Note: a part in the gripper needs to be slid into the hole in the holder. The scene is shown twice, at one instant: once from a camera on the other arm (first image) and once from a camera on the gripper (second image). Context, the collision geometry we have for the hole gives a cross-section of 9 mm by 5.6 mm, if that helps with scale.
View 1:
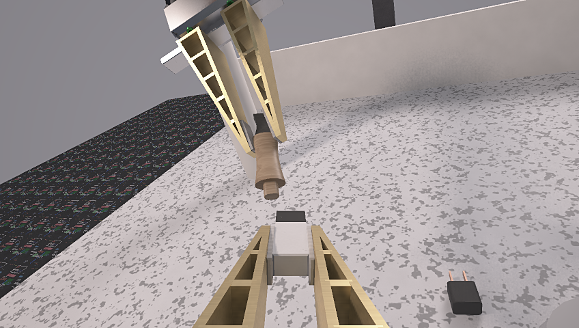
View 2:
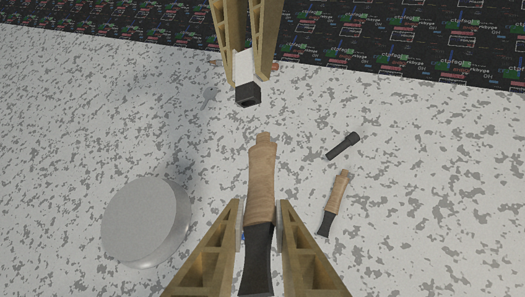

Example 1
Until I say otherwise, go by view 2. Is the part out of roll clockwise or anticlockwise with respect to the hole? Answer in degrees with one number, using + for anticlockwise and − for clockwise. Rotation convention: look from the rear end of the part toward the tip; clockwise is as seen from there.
-3
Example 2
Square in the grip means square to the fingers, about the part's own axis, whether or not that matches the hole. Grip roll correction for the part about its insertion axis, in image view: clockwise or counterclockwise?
clockwise
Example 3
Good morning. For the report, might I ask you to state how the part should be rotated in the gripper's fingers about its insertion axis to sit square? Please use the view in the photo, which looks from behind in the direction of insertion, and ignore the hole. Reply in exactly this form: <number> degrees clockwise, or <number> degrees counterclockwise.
27 degrees clockwise
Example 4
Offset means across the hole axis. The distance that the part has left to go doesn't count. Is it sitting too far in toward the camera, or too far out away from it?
Too far in toward the camera
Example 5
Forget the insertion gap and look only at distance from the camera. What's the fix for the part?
Move it away from the camera.
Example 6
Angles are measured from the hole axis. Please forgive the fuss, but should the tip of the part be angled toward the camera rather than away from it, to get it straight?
Yes
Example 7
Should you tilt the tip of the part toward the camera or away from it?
toward
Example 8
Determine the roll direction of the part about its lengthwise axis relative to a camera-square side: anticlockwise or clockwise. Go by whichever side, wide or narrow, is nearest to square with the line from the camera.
Anticlockwise
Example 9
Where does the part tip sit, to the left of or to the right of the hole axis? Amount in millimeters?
Right, 8 mm
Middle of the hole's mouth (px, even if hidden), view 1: [290, 219]
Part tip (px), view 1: [271, 196]
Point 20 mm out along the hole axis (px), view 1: [290, 201]
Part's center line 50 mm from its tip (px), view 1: [265, 140]
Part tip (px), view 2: [263, 135]
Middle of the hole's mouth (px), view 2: [248, 103]
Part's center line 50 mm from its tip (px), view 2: [259, 218]
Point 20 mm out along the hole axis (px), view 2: [249, 134]
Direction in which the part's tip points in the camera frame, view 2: [0.03, -0.75, 0.66]
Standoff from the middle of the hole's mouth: 23 mm
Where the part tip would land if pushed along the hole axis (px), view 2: [261, 97]
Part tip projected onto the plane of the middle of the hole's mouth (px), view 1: [268, 217]
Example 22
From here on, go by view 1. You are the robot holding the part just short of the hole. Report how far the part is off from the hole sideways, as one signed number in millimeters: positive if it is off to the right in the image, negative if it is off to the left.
-10 mm
